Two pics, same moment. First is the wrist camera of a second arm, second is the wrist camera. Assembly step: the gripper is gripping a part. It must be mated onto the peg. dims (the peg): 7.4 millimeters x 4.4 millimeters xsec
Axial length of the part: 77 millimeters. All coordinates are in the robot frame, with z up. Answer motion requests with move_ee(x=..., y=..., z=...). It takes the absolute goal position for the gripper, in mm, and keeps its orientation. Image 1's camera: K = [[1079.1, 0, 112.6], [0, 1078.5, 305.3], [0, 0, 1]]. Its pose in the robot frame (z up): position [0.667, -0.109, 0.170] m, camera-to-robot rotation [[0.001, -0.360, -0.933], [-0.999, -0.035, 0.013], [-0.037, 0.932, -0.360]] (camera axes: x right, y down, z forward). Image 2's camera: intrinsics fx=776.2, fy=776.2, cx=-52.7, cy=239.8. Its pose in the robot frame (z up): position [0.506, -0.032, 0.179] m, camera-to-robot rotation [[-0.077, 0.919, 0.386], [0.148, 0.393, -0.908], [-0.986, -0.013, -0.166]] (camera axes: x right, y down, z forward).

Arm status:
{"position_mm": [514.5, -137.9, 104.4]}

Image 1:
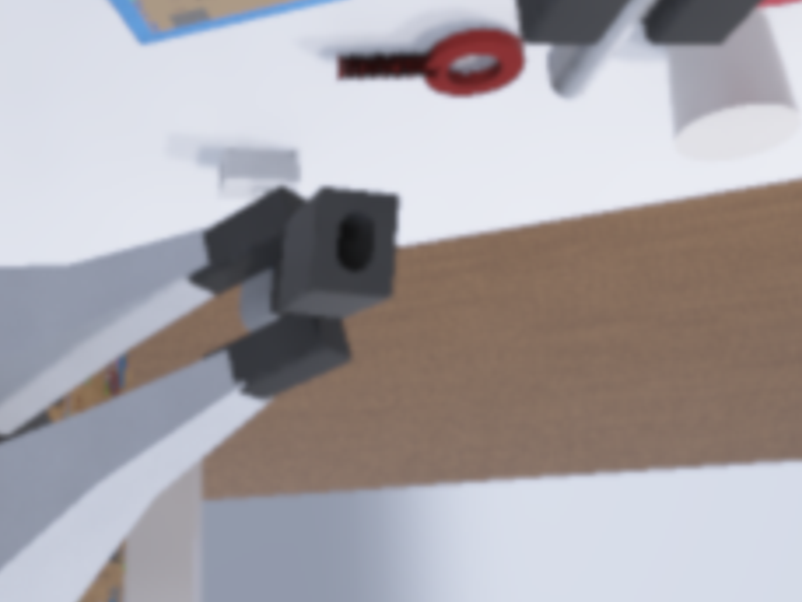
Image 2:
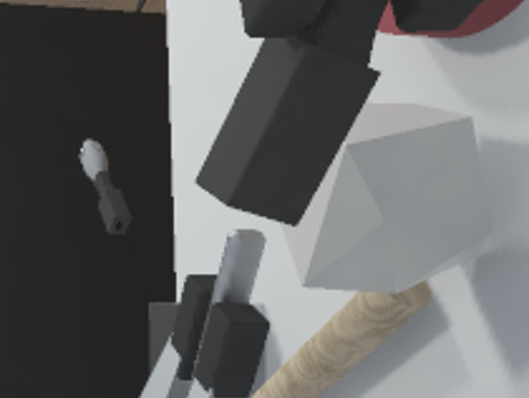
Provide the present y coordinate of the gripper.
-137.9 mm
